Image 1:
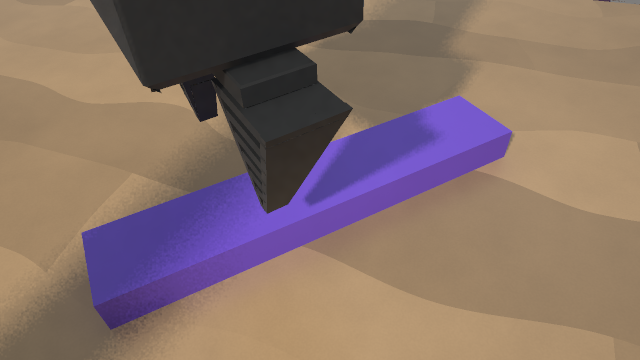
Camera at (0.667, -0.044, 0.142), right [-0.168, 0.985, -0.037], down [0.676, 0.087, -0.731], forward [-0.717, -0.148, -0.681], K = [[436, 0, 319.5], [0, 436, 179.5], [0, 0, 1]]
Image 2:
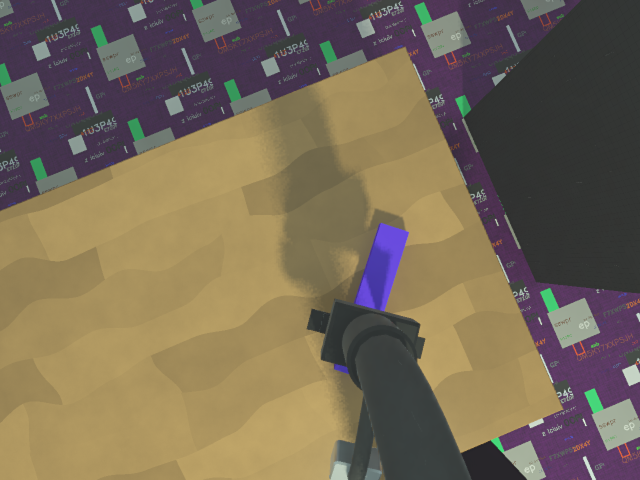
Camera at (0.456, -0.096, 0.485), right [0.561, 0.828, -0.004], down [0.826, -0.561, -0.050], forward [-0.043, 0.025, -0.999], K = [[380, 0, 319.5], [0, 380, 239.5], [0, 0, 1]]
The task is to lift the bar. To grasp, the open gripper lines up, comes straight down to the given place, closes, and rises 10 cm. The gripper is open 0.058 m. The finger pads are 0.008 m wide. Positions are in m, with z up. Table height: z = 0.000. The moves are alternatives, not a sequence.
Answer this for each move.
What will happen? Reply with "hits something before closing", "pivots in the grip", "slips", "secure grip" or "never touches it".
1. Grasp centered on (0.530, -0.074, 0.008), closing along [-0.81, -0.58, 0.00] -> secure grip
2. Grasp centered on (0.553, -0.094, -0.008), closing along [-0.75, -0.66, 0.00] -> hits something before closing
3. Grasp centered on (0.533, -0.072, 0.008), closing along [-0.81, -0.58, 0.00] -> secure grip
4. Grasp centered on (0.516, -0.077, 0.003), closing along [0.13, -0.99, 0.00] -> hits something before closing
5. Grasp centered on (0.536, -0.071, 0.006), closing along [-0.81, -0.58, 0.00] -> secure grip
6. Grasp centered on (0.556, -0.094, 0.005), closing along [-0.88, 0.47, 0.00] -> hits something before closing
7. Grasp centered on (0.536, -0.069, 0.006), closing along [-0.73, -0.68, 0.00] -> secure grip
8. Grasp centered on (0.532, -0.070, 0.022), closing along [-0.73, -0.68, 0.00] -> never touches it
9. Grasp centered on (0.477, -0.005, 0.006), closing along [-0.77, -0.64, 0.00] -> secure grip
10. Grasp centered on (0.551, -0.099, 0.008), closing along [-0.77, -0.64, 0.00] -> secure grip
